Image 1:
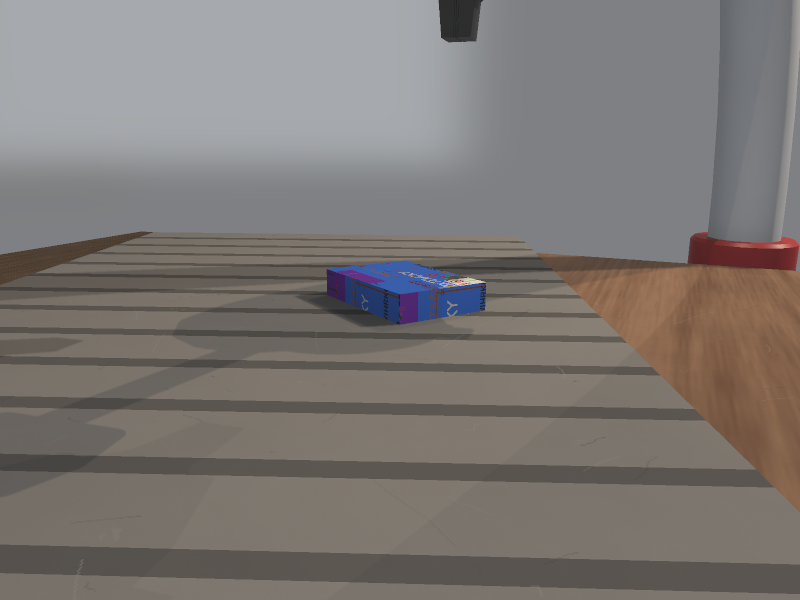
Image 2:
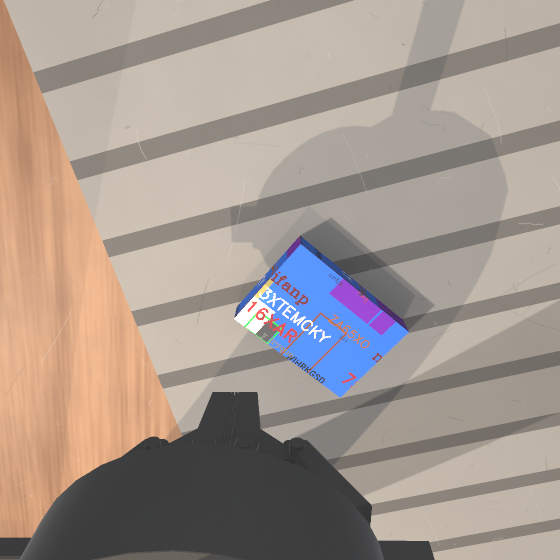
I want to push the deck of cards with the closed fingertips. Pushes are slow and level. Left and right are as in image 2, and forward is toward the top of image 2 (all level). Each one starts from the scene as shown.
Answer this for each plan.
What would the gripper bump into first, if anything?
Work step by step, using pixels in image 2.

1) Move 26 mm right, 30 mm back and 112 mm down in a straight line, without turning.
Path of the gripper's tip: (235, 413) to (299, 339)
Height above the table: 158 mm to 47 mm
Nothing is in the way.
Answer: Nothing

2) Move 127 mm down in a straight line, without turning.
Path of the gripper's tip: (235, 413) to (255, 282)
Height above the table: 158 mm to 31 mm
Nothing is in the way.
Answer: Nothing

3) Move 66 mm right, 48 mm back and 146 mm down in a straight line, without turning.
Path of the gripper's tip: (235, 413) to (358, 339)
Height above the table: 158 mm to 12 mm
After 162 mm, a finger hits the deck of cards at (356, 352).
Answer: The deck of cards

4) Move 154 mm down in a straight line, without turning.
Path of the gripper's tip: (235, 413) to (257, 266)
Height above the table: 158 mm to 4 mm
After 141 mm, a finger hits the deck of cards at (261, 287).
Answer: The deck of cards

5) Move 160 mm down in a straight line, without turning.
Path of the gripper's tip: (235, 413) to (258, 263)
Height above the table: 158 mm to -2 mm
After 141 mm, a finger hits the deck of cards at (261, 287).
Answer: The deck of cards
